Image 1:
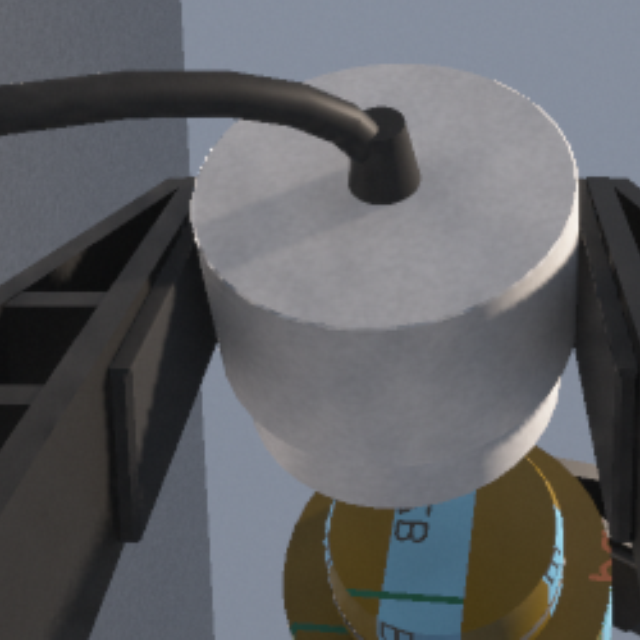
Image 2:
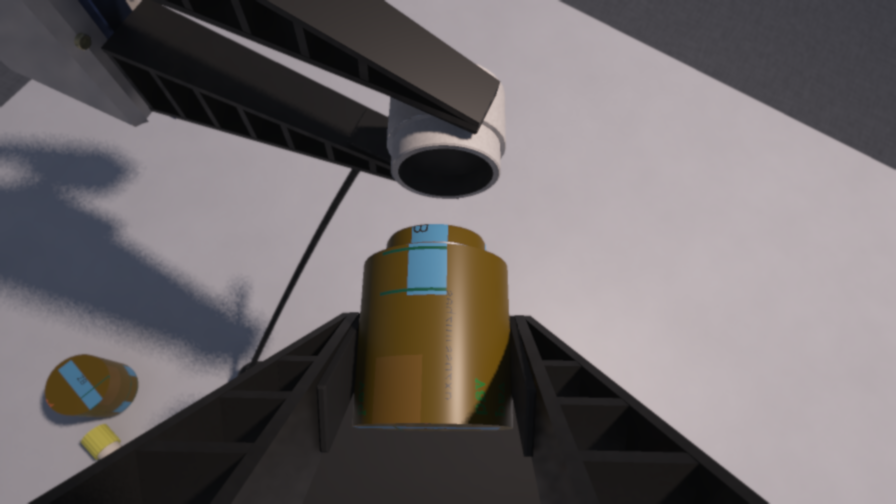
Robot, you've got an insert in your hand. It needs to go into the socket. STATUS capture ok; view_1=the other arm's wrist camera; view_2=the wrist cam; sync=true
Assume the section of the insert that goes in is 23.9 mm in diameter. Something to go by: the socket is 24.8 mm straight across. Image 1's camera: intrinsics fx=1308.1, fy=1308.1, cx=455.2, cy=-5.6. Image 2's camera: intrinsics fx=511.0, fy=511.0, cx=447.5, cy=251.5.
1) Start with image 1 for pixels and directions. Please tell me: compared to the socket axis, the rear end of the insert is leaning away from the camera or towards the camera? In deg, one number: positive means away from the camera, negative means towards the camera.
0.5
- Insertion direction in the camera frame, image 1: [-0.05, -0.82, -0.57]
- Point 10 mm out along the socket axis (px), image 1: (411, 441)
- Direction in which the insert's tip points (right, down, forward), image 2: [0.01, -0.93, 0.37]
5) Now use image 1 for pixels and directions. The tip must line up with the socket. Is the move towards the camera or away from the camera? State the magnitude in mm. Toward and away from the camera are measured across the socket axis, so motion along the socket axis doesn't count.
Away, 2.2 mm
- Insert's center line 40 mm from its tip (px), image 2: (433, 417)
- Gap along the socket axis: 20.5 mm
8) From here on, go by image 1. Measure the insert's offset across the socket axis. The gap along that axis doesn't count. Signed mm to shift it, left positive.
2.2 mm
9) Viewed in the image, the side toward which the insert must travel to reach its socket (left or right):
Left
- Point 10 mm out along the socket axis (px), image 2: (444, 209)
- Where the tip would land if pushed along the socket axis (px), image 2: (438, 169)
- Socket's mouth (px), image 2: (445, 174)
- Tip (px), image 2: (436, 243)
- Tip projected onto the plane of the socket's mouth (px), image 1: (430, 390)
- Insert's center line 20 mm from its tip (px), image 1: (454, 632)
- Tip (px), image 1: (442, 524)
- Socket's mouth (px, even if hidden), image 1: (404, 373)
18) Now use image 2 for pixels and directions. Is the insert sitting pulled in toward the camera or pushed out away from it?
Pulled in toward the camera, 2.6 mm.
